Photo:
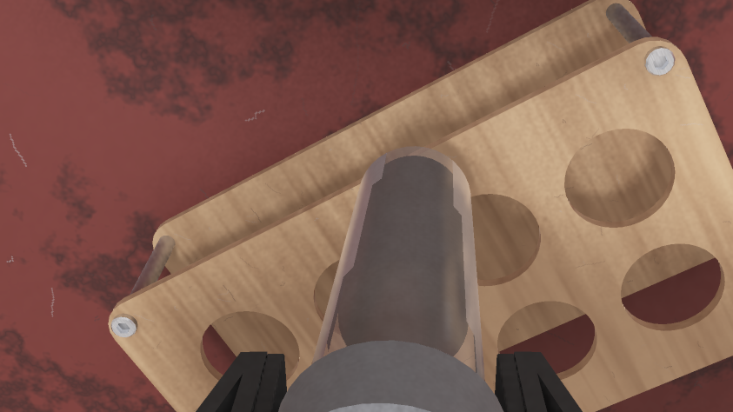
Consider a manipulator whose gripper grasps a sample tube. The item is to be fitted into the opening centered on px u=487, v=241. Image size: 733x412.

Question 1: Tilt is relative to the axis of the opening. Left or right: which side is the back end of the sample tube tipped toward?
Left
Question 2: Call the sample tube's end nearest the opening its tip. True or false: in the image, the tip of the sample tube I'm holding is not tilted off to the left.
True
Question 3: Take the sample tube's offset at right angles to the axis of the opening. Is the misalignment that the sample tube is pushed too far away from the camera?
No
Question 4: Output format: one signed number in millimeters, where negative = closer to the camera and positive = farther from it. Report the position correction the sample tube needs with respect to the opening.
23.0
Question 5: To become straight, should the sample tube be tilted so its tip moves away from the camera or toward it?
It should be tilted so its tip moves toward the camera.
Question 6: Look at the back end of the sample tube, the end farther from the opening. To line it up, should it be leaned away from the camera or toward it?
Away
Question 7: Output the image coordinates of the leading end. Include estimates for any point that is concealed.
(414, 198)
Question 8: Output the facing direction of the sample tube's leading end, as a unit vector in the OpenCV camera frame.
[0.05, -0.35, 0.94]
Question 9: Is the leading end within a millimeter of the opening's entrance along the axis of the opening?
No
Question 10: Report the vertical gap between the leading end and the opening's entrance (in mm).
17.7
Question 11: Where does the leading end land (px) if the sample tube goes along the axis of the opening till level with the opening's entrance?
(413, 164)
